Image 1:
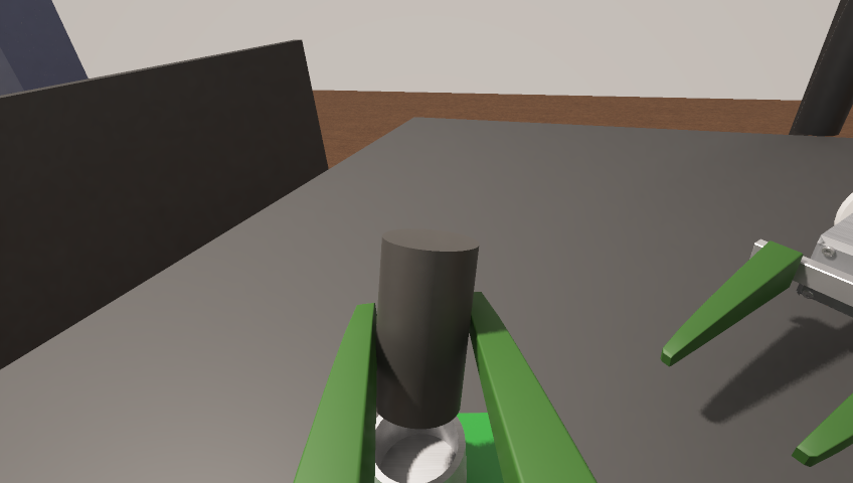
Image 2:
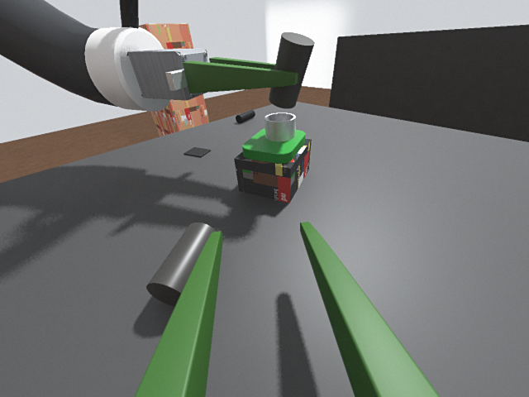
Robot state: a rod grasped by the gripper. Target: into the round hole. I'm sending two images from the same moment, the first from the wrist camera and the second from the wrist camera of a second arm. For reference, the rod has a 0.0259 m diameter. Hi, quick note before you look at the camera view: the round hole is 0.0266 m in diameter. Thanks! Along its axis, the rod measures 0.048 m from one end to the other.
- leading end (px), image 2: [282, 101]
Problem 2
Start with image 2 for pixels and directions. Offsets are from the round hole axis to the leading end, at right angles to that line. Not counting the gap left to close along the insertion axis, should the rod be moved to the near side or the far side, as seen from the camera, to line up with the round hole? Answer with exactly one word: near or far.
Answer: far
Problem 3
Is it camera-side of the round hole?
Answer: Yes.
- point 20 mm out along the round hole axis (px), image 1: [408, 397]
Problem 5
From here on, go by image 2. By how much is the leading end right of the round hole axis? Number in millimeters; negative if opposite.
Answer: 2.2
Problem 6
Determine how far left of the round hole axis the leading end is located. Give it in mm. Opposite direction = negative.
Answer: -2.2
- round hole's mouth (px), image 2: [280, 117]
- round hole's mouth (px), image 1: [415, 440]
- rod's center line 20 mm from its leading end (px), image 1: [422, 336]
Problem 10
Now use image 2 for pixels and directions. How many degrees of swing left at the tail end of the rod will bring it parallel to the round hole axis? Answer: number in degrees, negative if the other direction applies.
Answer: 14.2
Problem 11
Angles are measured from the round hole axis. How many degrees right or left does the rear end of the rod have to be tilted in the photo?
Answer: 14.2° left.
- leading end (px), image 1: [416, 399]
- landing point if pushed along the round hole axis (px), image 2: [282, 117]
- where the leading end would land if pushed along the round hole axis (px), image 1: [420, 431]
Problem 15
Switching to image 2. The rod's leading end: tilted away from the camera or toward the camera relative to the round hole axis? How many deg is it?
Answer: 14.9° away
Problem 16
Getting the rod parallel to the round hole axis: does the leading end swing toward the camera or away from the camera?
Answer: toward
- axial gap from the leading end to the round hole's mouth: 15.1 mm
